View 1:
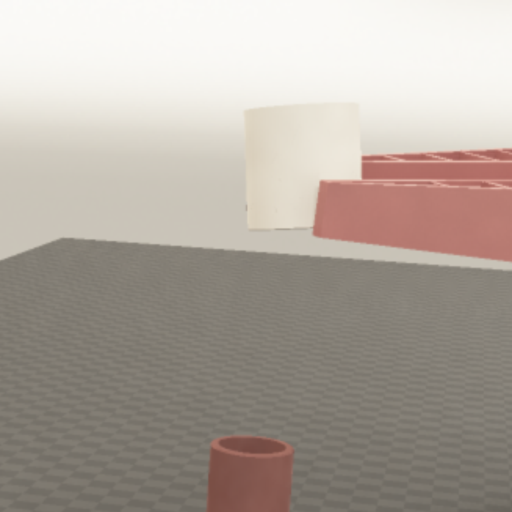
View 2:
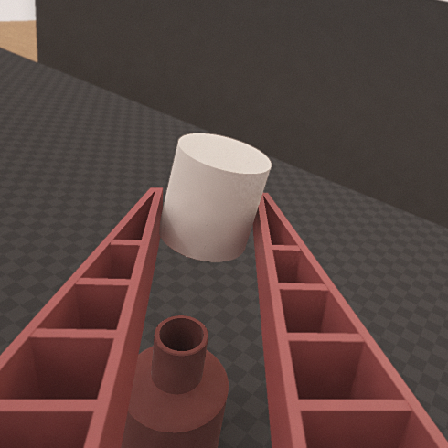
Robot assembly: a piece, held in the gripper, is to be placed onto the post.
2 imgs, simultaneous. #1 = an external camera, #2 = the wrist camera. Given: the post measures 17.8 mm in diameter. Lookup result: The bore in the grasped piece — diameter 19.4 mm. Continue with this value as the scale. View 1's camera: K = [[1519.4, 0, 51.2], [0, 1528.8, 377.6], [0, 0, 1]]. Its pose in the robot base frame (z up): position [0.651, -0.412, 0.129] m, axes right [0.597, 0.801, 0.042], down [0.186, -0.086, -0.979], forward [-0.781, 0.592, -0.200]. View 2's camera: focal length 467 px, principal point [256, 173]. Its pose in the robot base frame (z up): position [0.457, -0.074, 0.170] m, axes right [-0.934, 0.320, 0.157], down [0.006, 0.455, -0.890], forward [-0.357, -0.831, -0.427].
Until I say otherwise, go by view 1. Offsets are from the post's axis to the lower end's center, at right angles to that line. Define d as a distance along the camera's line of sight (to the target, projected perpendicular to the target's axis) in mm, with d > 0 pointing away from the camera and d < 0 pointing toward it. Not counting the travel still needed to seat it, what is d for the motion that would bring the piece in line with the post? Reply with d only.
-7.2
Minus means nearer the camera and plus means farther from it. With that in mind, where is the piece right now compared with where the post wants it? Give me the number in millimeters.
+7.2 mm
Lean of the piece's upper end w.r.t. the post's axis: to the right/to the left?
left
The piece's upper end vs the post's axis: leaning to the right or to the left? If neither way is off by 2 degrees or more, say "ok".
left
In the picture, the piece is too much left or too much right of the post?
Too much right
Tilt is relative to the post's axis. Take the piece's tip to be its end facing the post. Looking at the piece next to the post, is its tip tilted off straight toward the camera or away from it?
Its tip is tilted off toward the camera.
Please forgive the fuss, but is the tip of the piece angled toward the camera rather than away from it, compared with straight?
Yes
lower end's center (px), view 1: [304, 227]
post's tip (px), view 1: [252, 445]
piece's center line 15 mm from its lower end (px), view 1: [302, 156]
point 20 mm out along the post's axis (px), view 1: [258, 352]
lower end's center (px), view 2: [202, 236]
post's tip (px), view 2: [181, 333]
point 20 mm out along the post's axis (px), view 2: [187, 286]
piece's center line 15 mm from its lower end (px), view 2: [215, 187]
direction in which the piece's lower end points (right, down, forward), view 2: [-0.27, 0.89, 0.36]
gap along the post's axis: 46.0 mm
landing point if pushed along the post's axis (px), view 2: [186, 359]
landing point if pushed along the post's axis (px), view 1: [288, 440]
